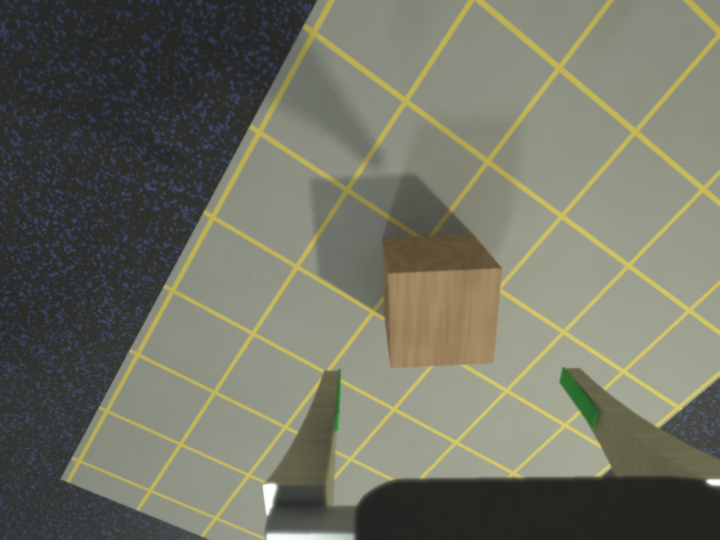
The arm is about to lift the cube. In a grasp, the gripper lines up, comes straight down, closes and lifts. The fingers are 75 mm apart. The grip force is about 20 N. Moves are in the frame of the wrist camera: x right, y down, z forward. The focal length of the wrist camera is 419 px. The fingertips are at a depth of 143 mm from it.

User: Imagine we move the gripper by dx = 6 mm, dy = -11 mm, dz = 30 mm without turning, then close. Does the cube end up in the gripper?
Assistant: No
